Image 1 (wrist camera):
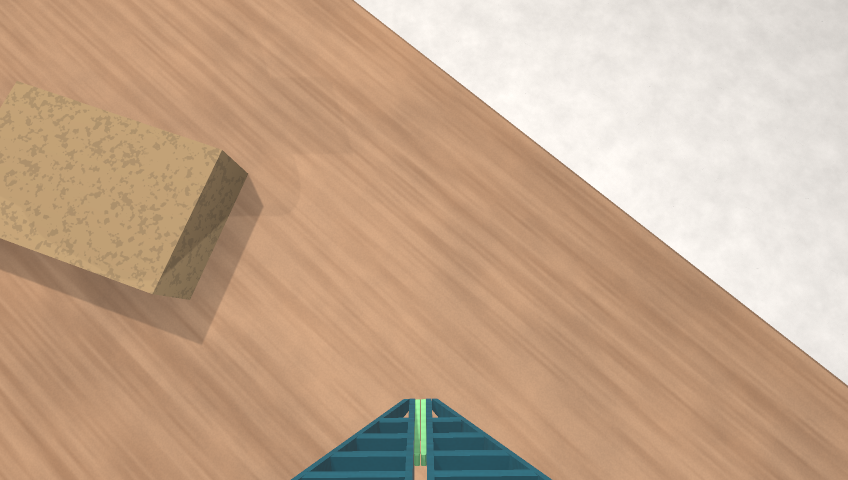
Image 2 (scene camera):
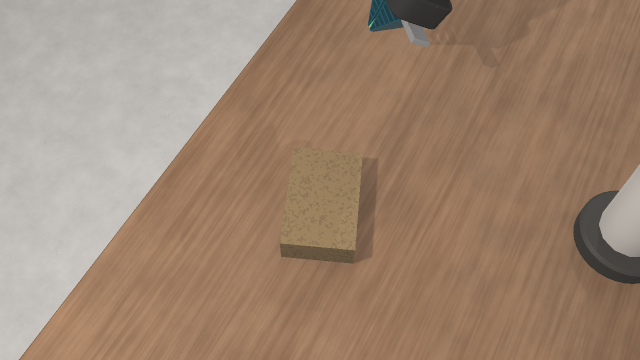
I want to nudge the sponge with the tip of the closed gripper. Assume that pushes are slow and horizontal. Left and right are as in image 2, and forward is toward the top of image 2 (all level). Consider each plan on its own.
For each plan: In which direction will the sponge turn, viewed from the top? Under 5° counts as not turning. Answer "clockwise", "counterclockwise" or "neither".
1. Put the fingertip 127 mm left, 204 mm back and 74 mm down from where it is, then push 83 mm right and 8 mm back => counterclockwise
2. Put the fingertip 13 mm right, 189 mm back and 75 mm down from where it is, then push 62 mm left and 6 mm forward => clockwise
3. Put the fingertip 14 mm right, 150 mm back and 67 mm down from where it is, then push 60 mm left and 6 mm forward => counterclockwise
